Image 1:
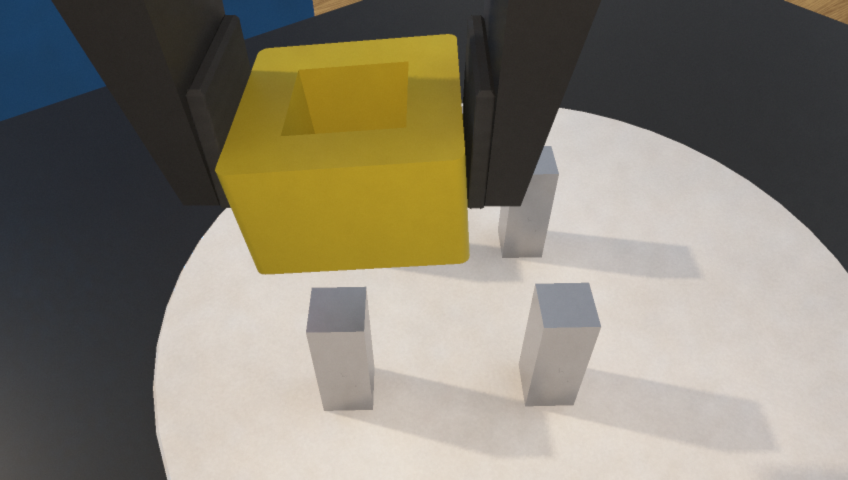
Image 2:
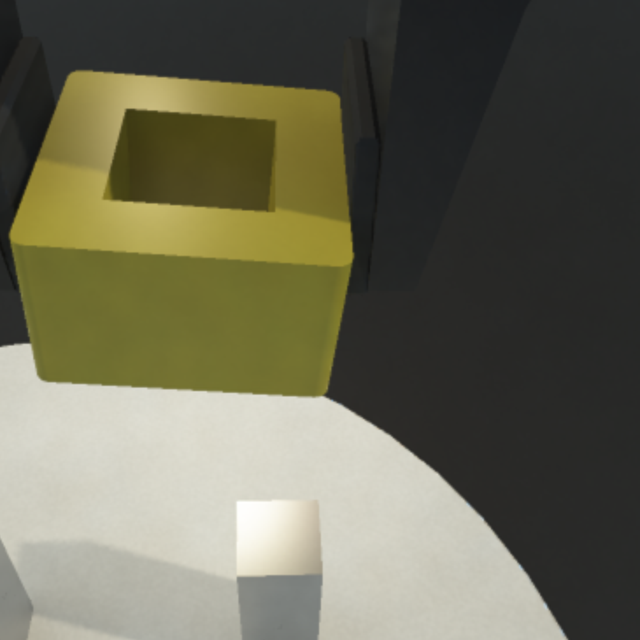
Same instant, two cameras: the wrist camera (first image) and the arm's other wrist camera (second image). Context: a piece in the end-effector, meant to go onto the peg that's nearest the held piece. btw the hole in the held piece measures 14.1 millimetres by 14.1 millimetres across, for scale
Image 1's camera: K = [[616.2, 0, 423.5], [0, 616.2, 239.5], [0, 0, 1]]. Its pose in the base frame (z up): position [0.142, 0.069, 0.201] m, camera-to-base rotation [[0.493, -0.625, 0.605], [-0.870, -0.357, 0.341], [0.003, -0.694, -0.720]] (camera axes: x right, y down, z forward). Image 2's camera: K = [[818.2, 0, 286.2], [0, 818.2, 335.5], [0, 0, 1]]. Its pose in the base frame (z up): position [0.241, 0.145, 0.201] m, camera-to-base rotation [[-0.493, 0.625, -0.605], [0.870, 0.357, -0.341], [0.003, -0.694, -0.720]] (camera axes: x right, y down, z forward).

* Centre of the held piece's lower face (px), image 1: [368, 198]
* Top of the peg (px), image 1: [337, 308]
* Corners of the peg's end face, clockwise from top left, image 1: [311, 287], [366, 286], [364, 331], [305, 332]
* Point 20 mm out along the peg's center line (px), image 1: [325, 233]
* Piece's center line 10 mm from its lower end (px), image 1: [357, 139]
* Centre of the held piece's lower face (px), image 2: [194, 292]
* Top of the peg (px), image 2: [278, 536]
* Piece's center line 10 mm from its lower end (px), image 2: [195, 214]
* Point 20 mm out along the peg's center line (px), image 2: [278, 441]
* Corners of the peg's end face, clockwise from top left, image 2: [237, 501], [318, 500], [323, 574], [236, 576]
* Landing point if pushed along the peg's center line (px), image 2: [214, 484]
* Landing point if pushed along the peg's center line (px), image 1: [380, 343]
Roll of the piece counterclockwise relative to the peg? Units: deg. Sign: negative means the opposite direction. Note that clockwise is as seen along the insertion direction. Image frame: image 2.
-1.5
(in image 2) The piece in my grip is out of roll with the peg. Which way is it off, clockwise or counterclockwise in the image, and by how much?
Clockwise, by 1.5°.
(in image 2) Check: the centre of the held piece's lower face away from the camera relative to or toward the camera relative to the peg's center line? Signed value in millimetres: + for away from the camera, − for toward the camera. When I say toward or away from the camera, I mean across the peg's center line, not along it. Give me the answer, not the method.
8.5
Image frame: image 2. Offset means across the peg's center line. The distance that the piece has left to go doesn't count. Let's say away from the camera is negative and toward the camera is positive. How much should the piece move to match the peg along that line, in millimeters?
+8.5 mm
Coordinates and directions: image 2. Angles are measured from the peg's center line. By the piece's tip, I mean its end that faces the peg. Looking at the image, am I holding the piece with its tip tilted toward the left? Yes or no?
Yes
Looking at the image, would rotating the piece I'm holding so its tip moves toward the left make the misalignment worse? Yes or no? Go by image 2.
Yes
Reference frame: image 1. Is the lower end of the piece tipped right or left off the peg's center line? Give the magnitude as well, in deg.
4.9° right
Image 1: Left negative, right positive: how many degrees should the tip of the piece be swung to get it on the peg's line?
-4.9°
